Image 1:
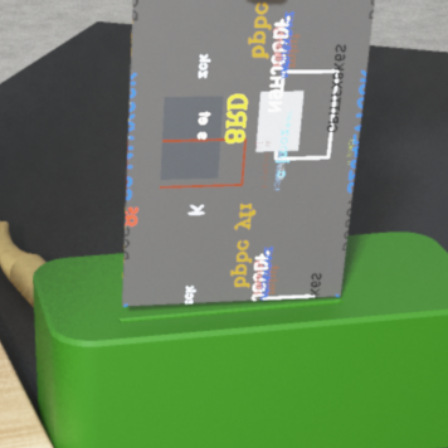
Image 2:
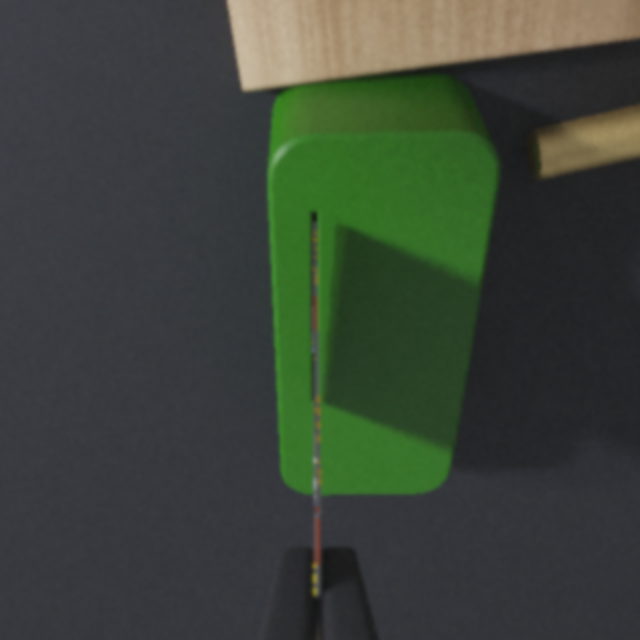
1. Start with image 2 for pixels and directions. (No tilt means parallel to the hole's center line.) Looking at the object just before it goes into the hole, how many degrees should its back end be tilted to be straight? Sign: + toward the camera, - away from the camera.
+2°
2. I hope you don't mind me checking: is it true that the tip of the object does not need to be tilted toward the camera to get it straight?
Yes
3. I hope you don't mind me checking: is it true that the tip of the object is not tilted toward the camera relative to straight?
No
